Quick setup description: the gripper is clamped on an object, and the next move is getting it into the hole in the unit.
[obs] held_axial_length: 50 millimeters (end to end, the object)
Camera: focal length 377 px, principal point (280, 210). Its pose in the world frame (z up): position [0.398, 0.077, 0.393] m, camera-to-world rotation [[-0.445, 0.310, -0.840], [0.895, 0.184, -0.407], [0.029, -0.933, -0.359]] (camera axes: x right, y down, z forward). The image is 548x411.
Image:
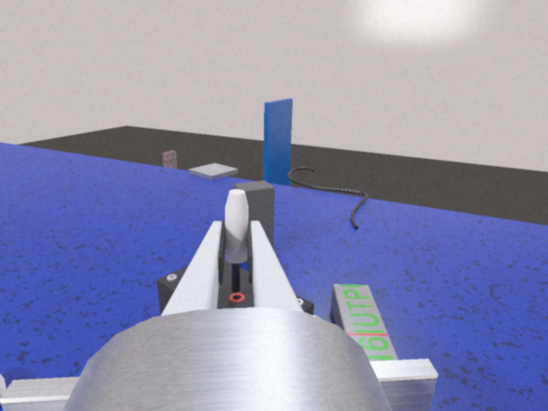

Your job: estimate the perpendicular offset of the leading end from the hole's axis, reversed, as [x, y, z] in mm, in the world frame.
[-0.1, 0.5, 0.0]

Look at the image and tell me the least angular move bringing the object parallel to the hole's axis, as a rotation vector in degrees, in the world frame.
[1, 1, 0]

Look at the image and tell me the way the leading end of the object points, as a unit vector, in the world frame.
[0.01, -0.02, -1.00]

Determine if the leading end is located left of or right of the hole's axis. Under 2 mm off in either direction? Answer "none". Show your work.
Leading end at (235, 291), hole at (236, 297)
Gap along the axis ≈ 3.1 mm
Pushed straight in, it lands at (235, 297)
Its miss has a component of 1.1 px left
Scale that way ≈ 2.11 px/mm
Offset = 1.1 / 2.11 = 0.5 mm
Answer: none

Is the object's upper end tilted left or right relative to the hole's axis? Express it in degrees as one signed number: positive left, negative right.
-1

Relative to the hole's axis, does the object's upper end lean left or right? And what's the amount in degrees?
1° right

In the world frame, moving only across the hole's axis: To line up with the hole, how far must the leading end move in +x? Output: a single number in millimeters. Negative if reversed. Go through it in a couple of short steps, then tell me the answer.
Move right ≈ 0.5 mm, along [-0.55, 0.84, 0.00]
Move away from the camera ≈ -0.2 mm, along [-0.84, -0.55, 0.00]
x: 0.5 × -0.55 + -0.2 × -0.84 = -0.1 mm
Answer: -0.1
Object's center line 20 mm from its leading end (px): (236, 254)
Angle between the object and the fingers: 90°
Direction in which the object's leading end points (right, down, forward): [-0.05, 0.93, 0.36]
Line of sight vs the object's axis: 57°
